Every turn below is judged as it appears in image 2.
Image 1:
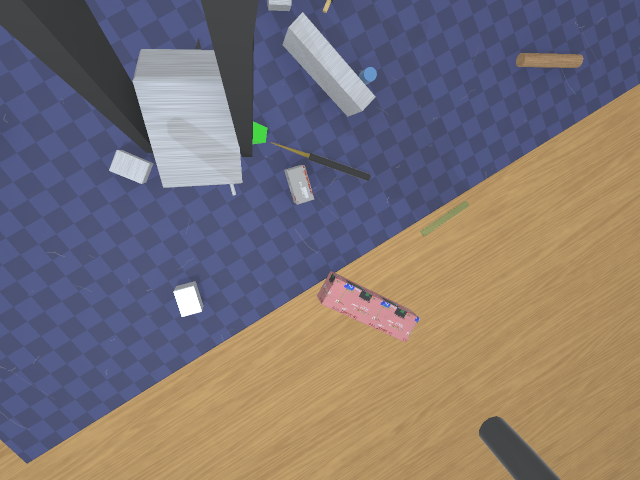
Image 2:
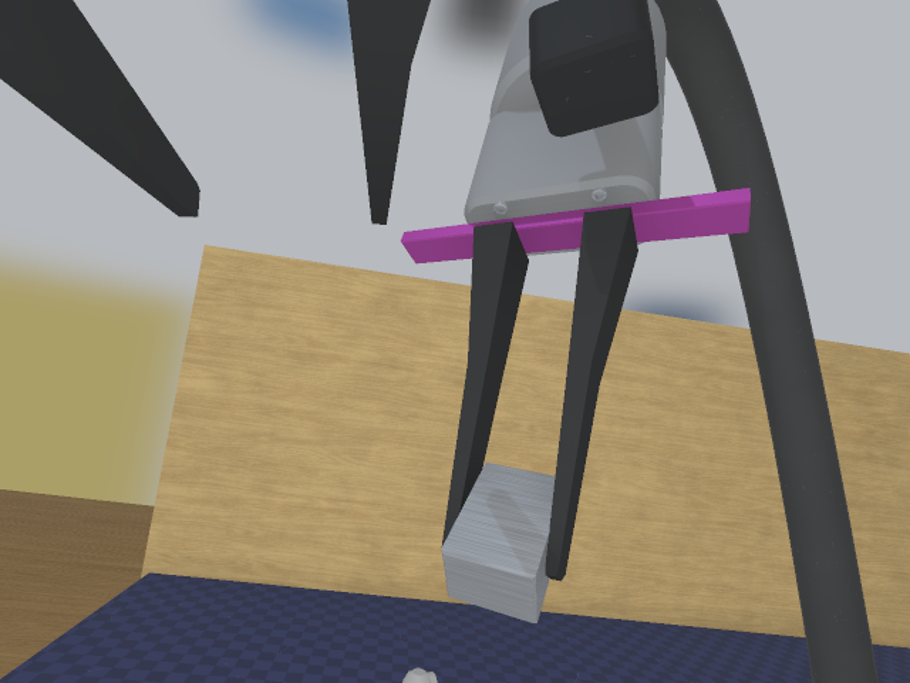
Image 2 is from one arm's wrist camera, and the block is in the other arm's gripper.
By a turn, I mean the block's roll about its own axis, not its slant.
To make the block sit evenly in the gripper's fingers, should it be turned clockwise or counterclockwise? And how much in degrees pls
8° counterclockwise

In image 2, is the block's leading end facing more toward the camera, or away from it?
Toward

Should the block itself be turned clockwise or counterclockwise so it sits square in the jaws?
Counterclockwise
